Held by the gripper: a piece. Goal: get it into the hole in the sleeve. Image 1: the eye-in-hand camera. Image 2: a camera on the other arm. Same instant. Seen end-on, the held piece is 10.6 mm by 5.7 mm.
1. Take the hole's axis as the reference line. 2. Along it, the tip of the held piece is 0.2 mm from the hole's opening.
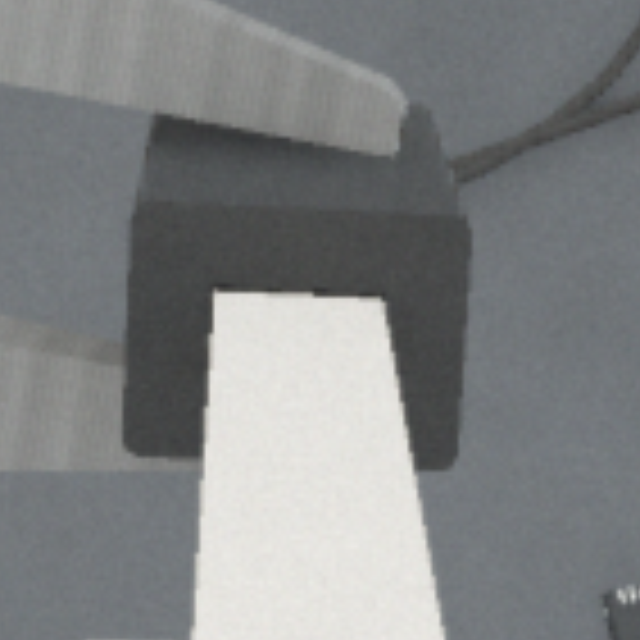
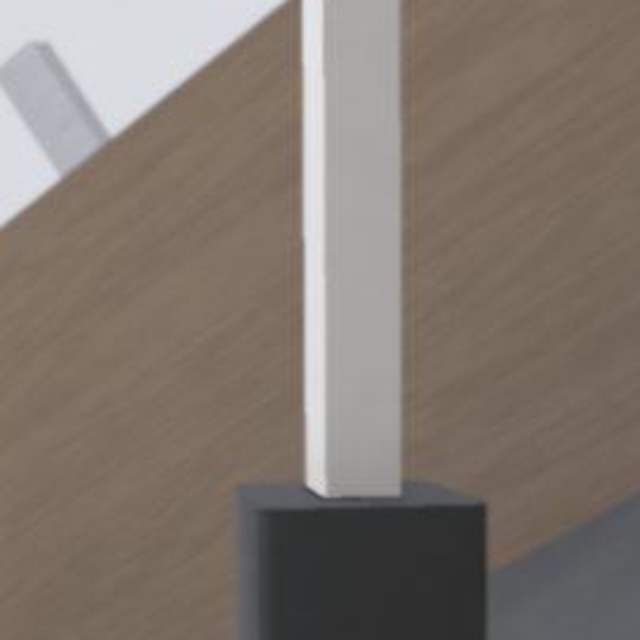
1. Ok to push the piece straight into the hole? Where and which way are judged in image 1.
Yes. It's lined up and straight, so slide it straight in.
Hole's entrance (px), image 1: x=295, y=337
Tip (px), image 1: x=296, y=339
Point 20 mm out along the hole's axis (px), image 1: x=299, y=429
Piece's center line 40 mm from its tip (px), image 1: x=307, y=554
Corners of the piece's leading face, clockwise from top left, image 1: x=214, y=291, x=381, y=299, x=376, y=386, x=210, y=378
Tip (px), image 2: x=351, y=490
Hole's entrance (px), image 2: x=351, y=492
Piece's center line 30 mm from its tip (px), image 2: x=349, y=103
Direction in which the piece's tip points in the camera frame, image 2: [0.01, 1.00, 0.06]
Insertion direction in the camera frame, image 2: [0.01, 1.00, 0.06]
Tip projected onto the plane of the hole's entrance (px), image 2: x=351, y=492
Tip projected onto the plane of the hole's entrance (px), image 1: x=295, y=338
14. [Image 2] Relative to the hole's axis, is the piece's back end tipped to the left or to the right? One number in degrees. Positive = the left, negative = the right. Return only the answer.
-0.1
